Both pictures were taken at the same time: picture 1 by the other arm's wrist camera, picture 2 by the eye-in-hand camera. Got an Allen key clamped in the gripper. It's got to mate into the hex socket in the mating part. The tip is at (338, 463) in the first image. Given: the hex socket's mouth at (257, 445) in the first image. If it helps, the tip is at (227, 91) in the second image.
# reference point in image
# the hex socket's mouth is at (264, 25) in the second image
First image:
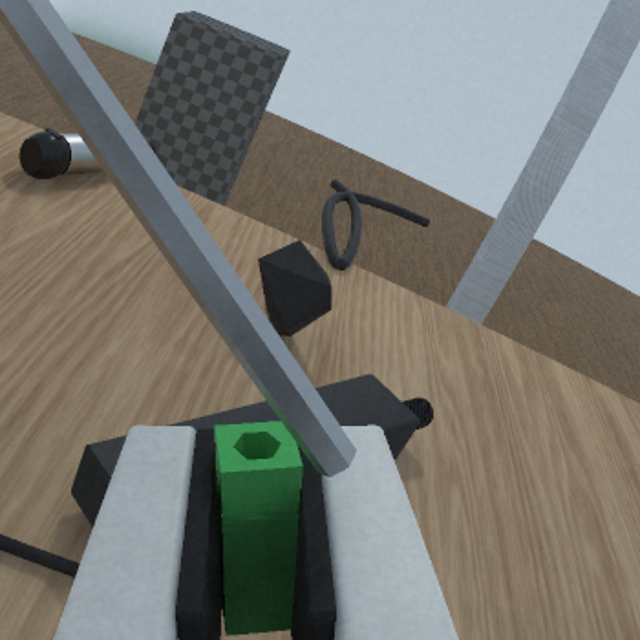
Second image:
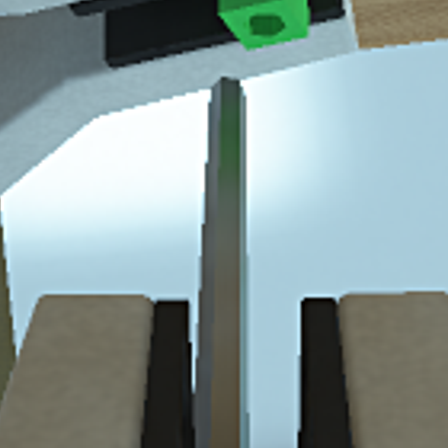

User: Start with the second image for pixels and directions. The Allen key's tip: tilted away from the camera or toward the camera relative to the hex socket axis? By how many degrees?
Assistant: 35° away
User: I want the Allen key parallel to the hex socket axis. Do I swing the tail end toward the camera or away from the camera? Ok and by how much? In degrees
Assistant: 35° away
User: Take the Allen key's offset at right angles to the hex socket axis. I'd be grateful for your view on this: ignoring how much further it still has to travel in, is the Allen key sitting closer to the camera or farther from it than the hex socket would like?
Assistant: farther
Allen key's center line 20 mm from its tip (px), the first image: (194, 255)
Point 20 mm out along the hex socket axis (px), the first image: (260, 230)
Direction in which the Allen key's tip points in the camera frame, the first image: [0.54, 0.78, 0.31]
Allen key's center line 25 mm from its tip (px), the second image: (224, 224)
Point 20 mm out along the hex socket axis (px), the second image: (267, 222)
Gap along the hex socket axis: 2.6 mm
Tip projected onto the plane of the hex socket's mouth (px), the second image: (227, 68)
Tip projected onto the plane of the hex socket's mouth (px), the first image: (336, 487)
